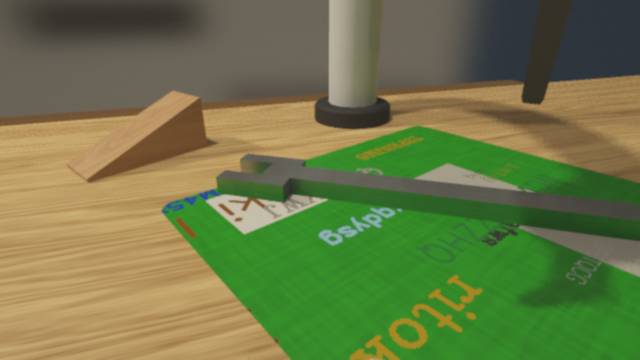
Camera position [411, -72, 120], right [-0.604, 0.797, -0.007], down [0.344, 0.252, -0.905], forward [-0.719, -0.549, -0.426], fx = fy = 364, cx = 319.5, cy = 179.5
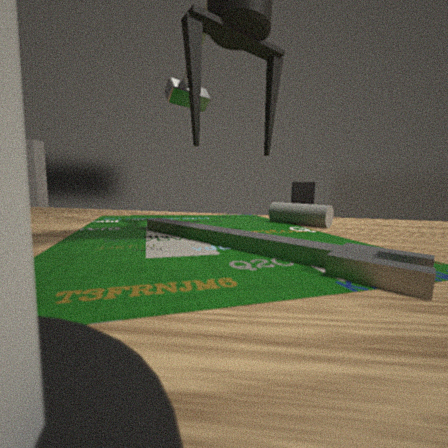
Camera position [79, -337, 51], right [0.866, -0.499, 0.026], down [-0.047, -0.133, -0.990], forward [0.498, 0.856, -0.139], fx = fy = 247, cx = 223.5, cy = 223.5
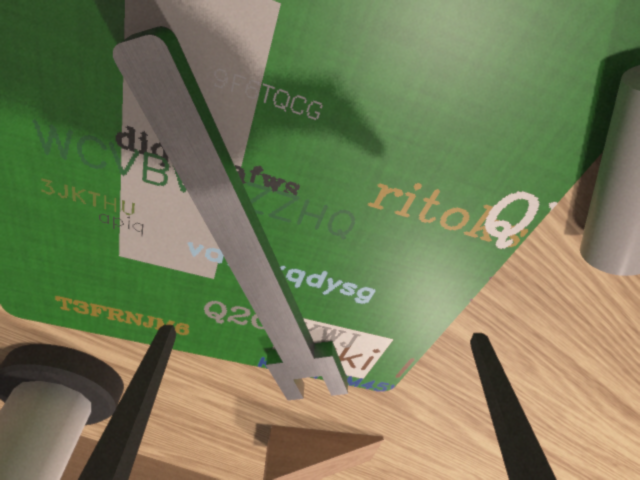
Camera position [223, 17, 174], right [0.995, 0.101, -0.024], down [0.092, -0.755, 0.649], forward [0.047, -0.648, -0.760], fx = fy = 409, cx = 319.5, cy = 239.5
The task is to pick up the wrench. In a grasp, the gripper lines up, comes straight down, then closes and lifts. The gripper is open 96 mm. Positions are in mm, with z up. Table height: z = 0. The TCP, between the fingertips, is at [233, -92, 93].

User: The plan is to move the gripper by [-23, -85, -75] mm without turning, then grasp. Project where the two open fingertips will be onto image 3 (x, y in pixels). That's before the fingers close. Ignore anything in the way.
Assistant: [190, 311] and [351, 315]

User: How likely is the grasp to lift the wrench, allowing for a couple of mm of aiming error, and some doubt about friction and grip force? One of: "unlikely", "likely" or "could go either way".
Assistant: unlikely
